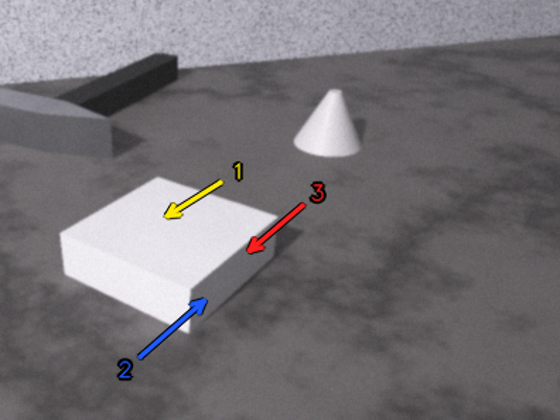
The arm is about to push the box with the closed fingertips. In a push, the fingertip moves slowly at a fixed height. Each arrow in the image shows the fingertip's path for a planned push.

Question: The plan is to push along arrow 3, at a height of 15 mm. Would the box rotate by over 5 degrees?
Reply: Yes
